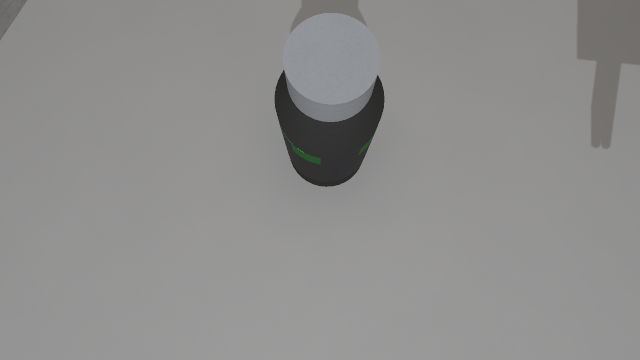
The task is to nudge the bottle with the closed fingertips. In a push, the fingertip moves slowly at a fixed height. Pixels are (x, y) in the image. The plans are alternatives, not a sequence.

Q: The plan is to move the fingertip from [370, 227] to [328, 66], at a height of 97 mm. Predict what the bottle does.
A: It starts to tip over.

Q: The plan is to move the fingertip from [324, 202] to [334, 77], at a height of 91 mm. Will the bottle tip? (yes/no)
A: yes
